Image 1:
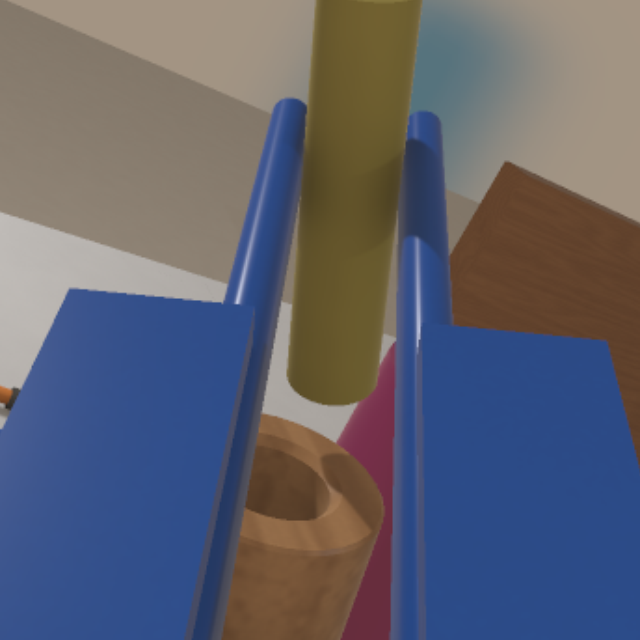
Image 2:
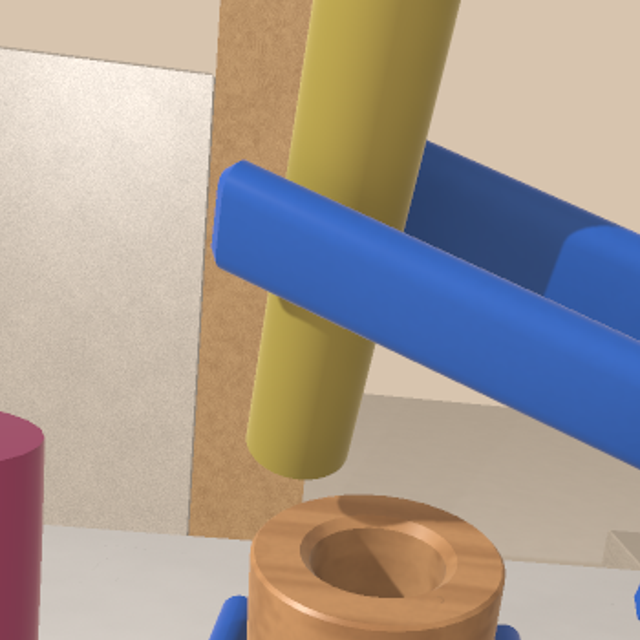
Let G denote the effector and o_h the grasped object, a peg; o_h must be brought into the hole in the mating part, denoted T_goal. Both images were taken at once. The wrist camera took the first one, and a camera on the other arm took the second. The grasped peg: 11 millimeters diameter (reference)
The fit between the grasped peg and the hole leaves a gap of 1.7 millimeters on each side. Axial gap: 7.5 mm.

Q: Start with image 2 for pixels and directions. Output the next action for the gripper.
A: Swing the peg's tail end 7° left and 17° to the far side, pivoting on its tip. Move the peg 9.5 mm right and 8.9 mm to the near side. Then push it straight in.
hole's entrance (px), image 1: (272, 473)
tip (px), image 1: (332, 375)
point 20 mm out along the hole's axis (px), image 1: (326, 312)
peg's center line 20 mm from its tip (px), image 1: (346, 233)
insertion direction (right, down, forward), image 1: [-0.31, 0.93, 0.20]
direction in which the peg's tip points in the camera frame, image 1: [-0.09, 0.90, 0.42]
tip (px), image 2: (297, 443)
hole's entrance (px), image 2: (378, 554)
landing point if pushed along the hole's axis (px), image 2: (293, 505)
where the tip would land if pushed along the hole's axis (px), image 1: (313, 429)

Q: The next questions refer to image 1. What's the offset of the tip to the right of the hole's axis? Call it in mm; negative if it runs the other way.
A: 2.9

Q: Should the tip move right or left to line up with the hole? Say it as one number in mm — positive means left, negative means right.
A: 2.9
